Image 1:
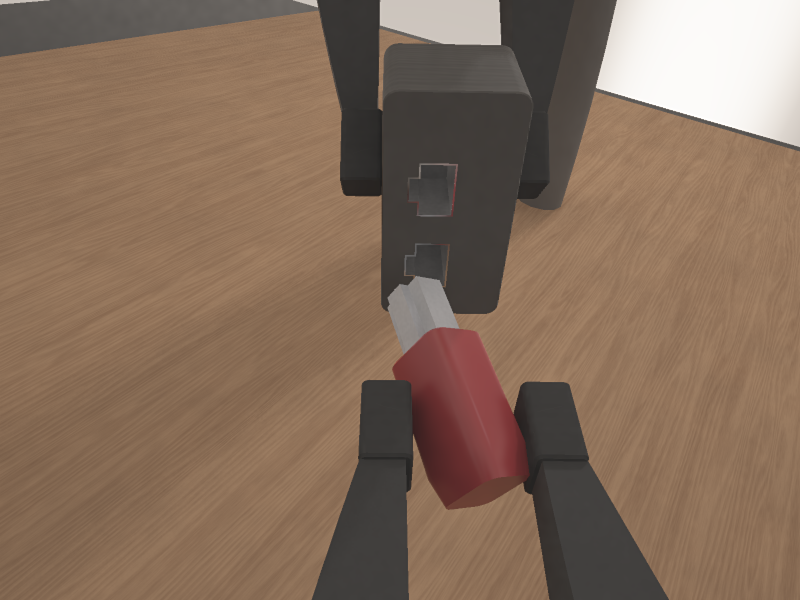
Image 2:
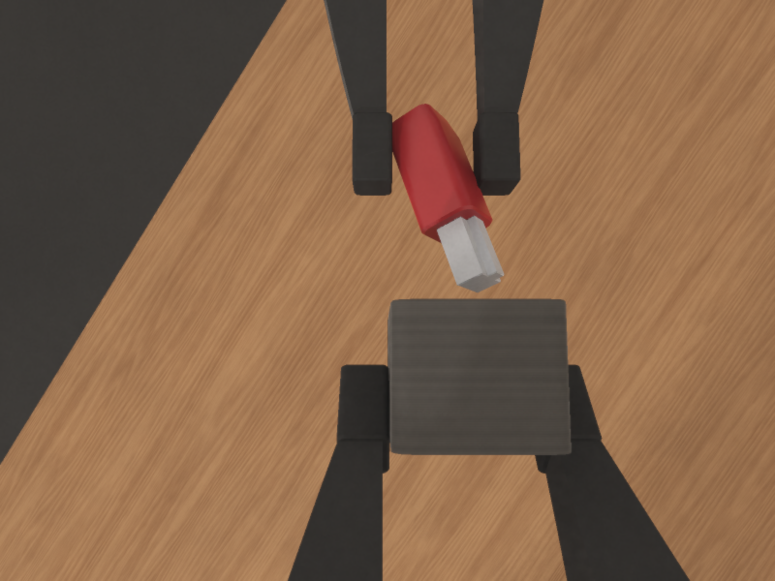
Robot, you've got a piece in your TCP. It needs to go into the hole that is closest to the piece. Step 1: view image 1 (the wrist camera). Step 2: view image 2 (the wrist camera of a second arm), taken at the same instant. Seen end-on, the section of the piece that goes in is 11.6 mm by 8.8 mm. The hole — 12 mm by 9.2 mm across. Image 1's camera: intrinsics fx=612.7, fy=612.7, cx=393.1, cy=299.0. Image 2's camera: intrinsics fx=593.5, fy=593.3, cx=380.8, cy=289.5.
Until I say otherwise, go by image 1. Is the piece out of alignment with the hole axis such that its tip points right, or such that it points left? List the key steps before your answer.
Tip at [412, 293]
30 mm back along its center line: [458, 414]
If it were straight, that would be at [416, 400]
The difference has a component of 41.4 px right
At about 5.24 px/mm, that's 41.4 / 5.24 = 7.9 mm
Its tail end leans asin(7.9 / 30) = 15° that way, so its tip points left
Answer: left
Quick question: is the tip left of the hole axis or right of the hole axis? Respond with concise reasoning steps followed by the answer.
Tip at [412, 293], hole at [430, 265]
Gap along the axis ≈ 7.7 mm
Pushed straight in, it lands at [412, 271]
Its miss has a component of 19.0 px left
Scale that way ≈ 4.34 px/mm
Offset = 19.0 / 4.34 = 4.4 mm
Answer: left
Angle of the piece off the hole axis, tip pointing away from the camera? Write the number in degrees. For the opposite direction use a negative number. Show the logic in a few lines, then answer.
If it were straight, the piece would be seen about 42° from end-on
It's seen about 58° from end-on
Its tail end leans 58 - 42 = 16° away from the camera, so its tip points toward the camera
Answer: -16
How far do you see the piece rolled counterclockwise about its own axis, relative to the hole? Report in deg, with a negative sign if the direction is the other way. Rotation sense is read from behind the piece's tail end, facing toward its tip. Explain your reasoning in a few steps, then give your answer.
Across its tip, its midline runs from [398, 308] to [427, 277]
Matched to the hole, that would run from [410, 307] to [415, 277]
So it's rolled about 31° clockwise
Answer: -31
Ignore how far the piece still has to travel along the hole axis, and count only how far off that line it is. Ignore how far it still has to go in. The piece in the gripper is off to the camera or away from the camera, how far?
Away from the camera, 1.3 mm.
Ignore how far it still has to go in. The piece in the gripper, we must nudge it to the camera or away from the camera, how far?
To the camera, 1.3 mm.
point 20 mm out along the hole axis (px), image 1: [435, 327]
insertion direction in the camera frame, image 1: [0.00, -0.67, 0.74]
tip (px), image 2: [479, 283]
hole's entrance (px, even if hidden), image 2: [463, 316]
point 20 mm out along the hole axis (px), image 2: [461, 230]
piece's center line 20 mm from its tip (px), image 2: [451, 210]
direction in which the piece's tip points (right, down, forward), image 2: [0.29, 0.90, -0.34]
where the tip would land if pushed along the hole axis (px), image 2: [480, 316]
